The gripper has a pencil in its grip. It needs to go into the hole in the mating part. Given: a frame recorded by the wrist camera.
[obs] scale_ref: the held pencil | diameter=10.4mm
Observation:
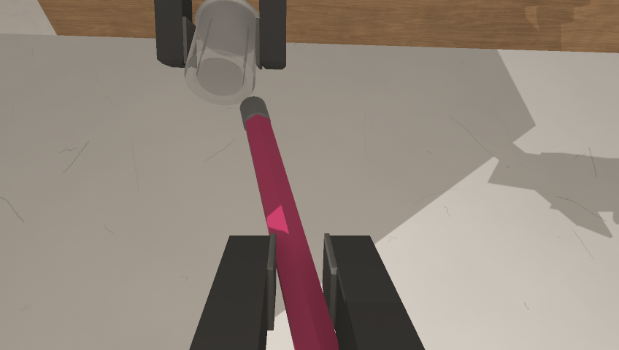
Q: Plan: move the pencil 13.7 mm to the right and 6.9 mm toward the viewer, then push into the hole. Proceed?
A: No. That move goes the wrong way. Tilt the pencil's tail end 10 deg to the left and 12 deg away from the viewer, pivoting on its leading end. Move the pencil 13.7 mm to the left and 6.9 mm toward the viewer. Then guide it straight in.

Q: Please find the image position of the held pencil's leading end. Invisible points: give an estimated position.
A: [252, 106]

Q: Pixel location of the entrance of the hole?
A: [220, 80]

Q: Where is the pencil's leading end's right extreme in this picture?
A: [262, 107]

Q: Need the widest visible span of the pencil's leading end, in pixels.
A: 21 px

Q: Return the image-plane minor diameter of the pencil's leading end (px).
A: 18 px

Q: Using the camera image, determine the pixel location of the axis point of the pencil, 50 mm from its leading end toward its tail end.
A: [276, 196]

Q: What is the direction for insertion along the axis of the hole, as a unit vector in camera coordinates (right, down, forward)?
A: [-0.02, -0.80, 0.60]

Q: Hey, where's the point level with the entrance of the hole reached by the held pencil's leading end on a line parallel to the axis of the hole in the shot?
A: [253, 99]

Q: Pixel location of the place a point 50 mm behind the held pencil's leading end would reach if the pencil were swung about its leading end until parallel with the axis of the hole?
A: [242, 215]
